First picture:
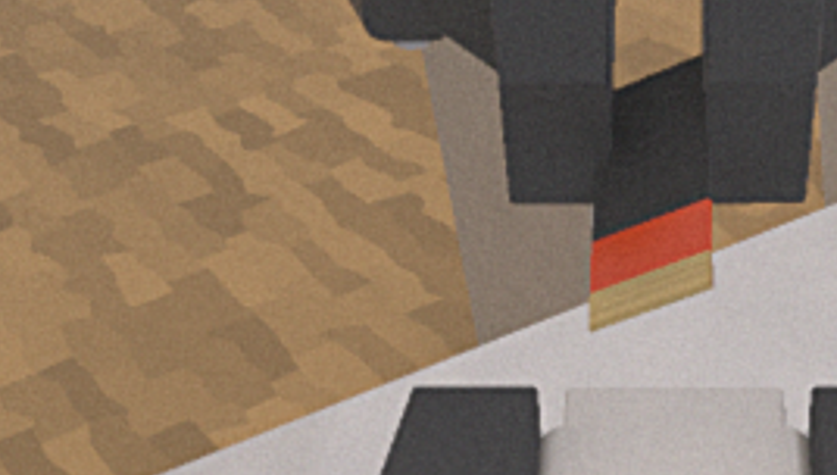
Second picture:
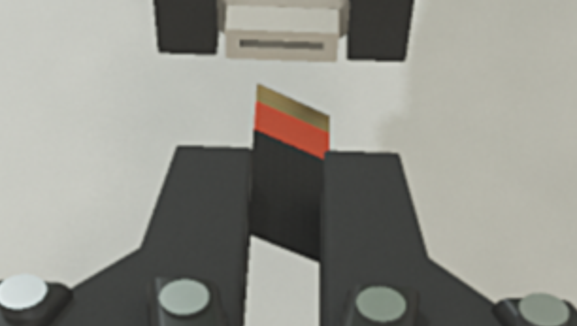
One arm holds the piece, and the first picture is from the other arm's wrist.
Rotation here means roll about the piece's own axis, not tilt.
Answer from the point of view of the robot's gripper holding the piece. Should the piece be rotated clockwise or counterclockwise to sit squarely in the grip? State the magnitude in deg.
26° counterclockwise

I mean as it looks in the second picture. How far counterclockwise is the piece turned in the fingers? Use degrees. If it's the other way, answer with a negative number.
-26

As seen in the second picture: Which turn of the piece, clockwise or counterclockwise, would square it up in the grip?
counterclockwise
